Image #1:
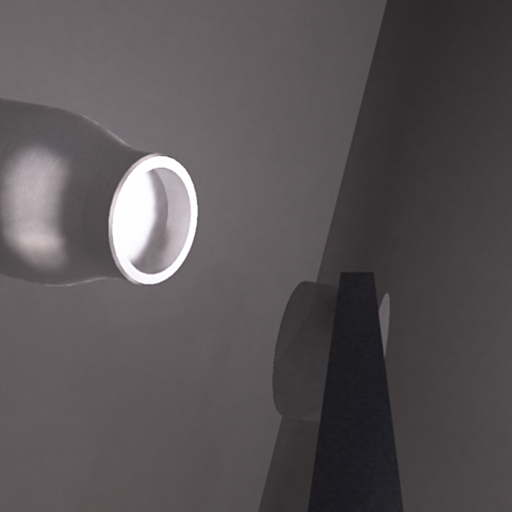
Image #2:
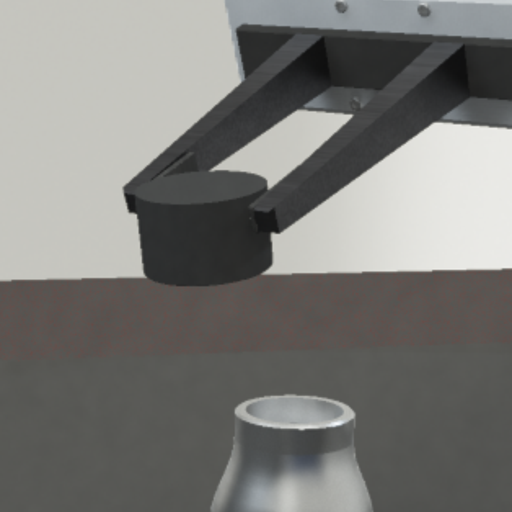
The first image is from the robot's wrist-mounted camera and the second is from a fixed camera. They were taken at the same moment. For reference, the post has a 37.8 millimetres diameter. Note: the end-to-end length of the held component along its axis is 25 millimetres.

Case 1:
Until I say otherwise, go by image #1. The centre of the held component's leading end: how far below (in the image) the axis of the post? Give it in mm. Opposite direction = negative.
+26

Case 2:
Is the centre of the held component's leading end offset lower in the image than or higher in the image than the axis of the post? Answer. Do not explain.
Lower

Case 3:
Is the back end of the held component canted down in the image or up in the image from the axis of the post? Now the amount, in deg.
Up, 5°

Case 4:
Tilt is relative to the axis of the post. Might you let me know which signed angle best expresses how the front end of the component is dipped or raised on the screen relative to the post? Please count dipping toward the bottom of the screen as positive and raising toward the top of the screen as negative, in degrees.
+5°

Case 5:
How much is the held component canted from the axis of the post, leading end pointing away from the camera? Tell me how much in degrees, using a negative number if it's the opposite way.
-7

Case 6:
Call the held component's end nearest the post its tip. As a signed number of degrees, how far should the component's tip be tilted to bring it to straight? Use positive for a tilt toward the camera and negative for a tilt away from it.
-7°

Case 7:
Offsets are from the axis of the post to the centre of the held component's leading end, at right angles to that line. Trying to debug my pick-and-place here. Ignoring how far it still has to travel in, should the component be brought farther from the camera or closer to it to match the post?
Closer

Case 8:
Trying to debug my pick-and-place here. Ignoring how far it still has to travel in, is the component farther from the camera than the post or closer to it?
Farther
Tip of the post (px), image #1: [159, 221]
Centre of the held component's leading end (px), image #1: [295, 347]
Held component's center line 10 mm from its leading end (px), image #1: [327, 353]
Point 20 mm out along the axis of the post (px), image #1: [220, 235]
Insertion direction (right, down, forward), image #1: [-0.94, -0.23, 0.25]
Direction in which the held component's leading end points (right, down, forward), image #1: [-0.98, -0.15, 0.14]
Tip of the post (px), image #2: [294, 410]
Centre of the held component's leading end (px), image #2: [208, 266]
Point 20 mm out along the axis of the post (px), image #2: [296, 347]
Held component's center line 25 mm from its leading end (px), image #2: [201, 188]
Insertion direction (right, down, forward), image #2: [-0.03, 0.94, 0.34]
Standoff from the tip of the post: 41 mm
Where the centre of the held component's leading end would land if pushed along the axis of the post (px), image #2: [207, 392]
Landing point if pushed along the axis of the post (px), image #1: [180, 317]

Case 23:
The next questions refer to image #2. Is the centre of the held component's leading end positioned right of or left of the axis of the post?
Left

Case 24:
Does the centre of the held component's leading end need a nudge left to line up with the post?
No
